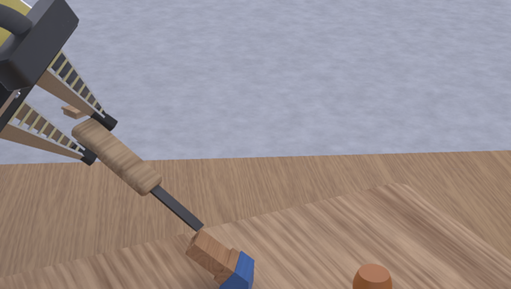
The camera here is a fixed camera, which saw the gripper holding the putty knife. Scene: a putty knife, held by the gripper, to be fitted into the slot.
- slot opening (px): (192, 240)
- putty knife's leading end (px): (200, 228)
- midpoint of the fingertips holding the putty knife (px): (104, 143)
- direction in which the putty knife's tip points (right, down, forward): [0.76, 0.64, -0.10]
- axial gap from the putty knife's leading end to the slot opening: 1.4 mm
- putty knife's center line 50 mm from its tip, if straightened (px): (144, 186)
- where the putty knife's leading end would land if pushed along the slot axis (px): (202, 229)
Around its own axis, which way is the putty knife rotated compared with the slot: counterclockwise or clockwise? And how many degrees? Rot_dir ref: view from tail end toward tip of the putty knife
Unclear from this view: somewhere between 28° clockwise and 4° counterclockwise. I'd look again from closer, or from another side.
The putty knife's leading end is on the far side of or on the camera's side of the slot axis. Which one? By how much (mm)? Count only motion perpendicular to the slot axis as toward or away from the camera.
Can't tell exactly from this view: somewhere between 7.0 mm to the camera's side and 10.0 mm to the far side. I'd look again from closer, or from another side.
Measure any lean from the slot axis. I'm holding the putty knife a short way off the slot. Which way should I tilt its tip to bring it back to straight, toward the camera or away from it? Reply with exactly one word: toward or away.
away
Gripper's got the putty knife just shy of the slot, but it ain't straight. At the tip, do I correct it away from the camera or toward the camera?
Away
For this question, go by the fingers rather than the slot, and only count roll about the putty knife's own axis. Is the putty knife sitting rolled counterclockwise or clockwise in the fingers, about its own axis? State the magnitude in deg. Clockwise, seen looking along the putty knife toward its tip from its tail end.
Unclear from this view: somewhere between 8° clockwise and 24° counterclockwise. I'd look again from closer, or from another side.
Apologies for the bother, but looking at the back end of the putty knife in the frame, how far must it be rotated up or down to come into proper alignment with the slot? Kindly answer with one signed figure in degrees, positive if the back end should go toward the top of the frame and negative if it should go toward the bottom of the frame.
-4°
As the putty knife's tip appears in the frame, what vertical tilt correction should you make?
Tip tilted up
